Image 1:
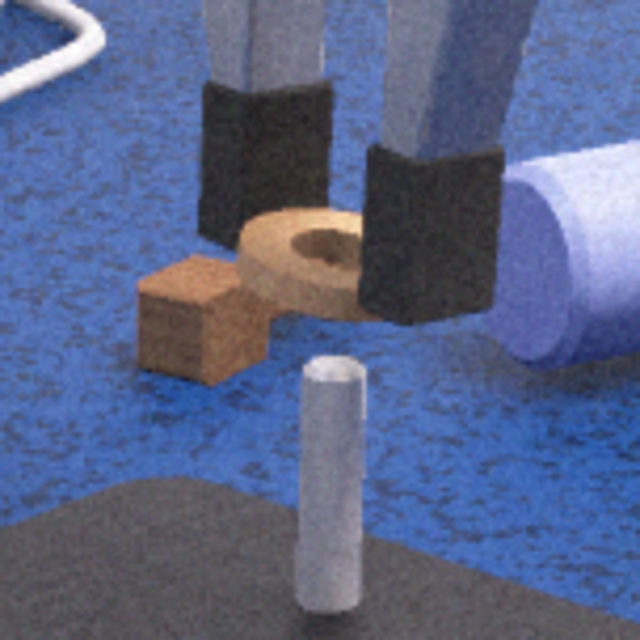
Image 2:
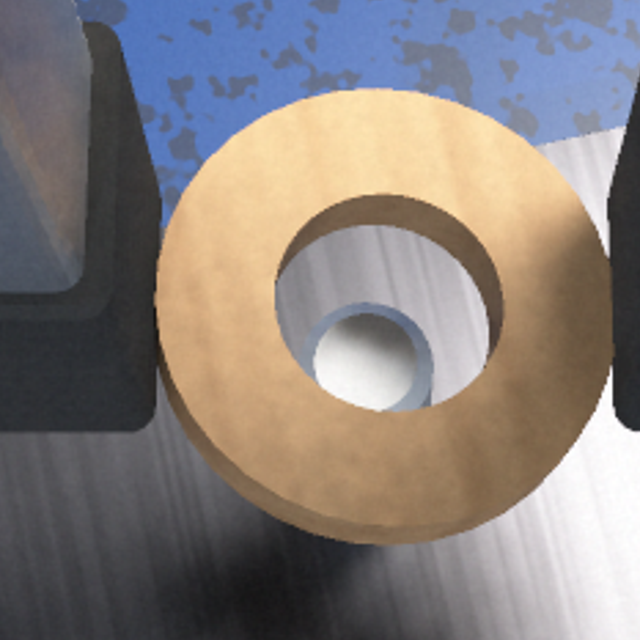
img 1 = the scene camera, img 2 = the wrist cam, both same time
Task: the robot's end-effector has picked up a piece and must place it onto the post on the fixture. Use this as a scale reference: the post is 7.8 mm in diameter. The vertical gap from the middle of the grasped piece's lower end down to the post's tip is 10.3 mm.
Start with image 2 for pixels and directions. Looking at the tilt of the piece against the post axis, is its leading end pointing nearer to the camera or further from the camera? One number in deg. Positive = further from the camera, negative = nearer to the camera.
-3

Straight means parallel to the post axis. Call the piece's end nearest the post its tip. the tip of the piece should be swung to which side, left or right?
right

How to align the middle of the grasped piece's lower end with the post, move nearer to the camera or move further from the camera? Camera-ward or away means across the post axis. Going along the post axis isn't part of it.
Further

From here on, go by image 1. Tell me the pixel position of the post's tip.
(334,363)

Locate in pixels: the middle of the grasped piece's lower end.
(333,281)

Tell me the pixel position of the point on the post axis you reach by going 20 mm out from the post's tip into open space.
(339,196)

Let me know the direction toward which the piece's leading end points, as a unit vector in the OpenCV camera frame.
[-0.11, 0.79, 0.60]

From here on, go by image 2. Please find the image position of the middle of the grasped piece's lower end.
(378,328)

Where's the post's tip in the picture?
(366,362)

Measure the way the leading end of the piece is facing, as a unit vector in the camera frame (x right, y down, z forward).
[-0.14, 0.28, 0.95]

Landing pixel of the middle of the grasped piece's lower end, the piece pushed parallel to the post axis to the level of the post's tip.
(379,381)

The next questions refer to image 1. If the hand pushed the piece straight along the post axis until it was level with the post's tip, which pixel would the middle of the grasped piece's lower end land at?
(330,366)

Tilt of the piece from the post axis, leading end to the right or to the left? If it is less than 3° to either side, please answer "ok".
Left
